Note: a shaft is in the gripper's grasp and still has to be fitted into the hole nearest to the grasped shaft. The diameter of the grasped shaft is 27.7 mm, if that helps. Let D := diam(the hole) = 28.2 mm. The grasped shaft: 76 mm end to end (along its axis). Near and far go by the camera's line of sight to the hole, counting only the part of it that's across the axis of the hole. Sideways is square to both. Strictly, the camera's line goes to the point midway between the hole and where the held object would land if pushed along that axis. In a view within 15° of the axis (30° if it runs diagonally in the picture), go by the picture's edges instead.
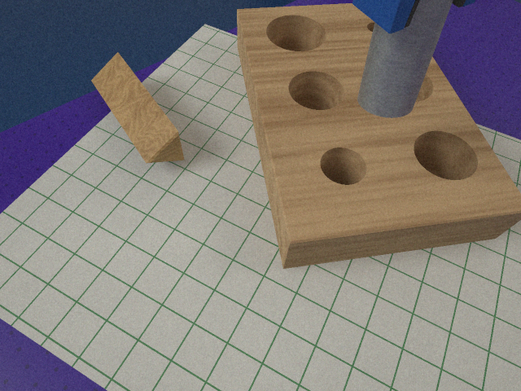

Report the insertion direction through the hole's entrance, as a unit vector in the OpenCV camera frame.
[-0.04, 0.54, 0.84]
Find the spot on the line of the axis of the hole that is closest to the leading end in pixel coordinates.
x=365, y=108
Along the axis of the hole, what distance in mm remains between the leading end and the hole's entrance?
46 mm
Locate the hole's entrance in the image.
x=343, y=165
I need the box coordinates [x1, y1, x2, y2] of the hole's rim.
[320, 147, 366, 184]
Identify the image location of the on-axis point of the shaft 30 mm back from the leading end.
x=402, y=43
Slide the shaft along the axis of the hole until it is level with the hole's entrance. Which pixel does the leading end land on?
x=360, y=158
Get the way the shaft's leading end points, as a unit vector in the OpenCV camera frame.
[-0.01, 0.67, 0.74]
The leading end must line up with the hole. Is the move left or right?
Left
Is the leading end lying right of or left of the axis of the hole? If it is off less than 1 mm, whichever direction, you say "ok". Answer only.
Right
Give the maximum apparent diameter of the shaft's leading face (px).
56 px
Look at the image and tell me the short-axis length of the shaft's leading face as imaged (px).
29 px
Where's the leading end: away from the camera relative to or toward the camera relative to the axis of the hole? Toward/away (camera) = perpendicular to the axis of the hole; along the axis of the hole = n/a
Away
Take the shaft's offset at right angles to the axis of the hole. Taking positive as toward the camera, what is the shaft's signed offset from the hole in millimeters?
-10 mm
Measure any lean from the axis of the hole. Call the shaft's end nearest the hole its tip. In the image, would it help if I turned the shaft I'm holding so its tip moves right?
No
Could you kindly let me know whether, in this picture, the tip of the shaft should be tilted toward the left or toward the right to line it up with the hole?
The tip should be tilted toward the left.
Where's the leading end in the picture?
x=385, y=101
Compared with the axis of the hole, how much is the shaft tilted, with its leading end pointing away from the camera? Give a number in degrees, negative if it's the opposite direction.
-8
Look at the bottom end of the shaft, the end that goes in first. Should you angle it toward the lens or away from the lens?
away
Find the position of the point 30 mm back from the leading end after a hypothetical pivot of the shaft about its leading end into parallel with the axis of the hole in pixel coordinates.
x=407, y=49
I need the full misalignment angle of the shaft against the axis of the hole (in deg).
10°
